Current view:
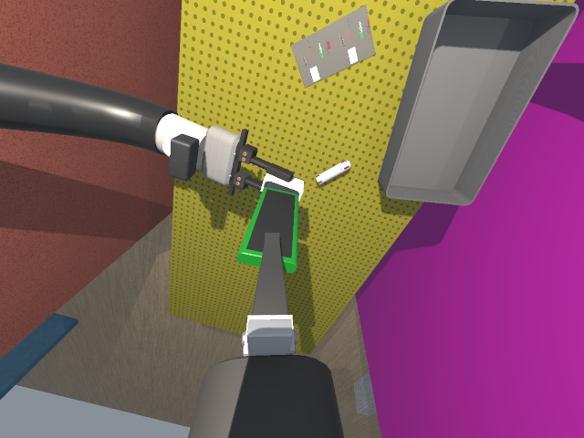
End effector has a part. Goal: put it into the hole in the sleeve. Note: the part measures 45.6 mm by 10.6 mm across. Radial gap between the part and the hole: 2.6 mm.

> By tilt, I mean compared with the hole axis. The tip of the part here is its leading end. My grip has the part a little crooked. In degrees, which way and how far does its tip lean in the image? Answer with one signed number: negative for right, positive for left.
2°
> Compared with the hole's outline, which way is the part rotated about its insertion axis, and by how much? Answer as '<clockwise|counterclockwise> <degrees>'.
counterclockwise 7
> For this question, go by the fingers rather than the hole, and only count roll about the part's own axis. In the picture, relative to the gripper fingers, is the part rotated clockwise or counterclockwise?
It's rotated clockwise.
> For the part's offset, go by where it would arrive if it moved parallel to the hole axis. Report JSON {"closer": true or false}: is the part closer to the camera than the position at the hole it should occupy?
{"closer": true}
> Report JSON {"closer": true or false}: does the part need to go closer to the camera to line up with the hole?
{"closer": false}
